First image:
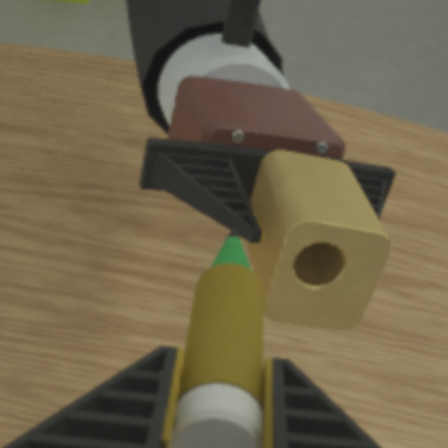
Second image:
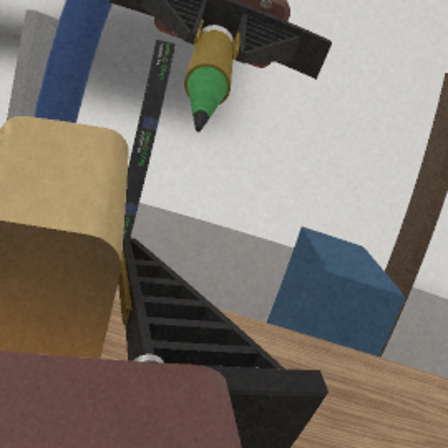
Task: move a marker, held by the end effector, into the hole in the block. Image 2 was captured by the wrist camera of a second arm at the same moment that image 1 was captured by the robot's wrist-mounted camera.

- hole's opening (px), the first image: (319, 265)
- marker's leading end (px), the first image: (233, 230)
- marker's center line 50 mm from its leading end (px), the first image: (225, 331)
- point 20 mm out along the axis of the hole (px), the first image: (334, 305)
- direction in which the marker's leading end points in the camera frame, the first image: [0.08, -0.62, 0.78]
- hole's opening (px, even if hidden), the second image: (74, 174)
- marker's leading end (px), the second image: (198, 129)
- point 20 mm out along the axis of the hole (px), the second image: (82, 143)
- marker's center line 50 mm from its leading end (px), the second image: (210, 70)
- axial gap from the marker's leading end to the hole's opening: 11 mm
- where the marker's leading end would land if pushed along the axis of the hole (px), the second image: (202, 147)
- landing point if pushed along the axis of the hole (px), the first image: (229, 209)

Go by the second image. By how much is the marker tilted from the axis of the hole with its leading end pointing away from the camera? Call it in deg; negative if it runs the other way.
3

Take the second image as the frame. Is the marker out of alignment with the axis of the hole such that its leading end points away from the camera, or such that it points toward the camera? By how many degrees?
away, 3°

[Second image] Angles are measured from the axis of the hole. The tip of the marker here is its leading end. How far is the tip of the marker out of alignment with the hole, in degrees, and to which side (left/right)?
10 degrees, left

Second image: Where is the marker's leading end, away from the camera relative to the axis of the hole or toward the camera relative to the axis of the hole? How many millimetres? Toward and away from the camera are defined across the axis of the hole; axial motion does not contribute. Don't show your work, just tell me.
toward, 9 mm

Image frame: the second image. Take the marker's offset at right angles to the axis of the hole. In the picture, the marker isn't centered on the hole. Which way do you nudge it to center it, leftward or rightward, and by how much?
Leftward, 33 mm

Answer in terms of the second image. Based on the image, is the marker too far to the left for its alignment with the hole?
No

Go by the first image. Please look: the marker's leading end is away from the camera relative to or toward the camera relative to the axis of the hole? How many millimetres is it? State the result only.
toward, 27 mm

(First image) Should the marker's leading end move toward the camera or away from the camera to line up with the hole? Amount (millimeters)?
away, 27 mm
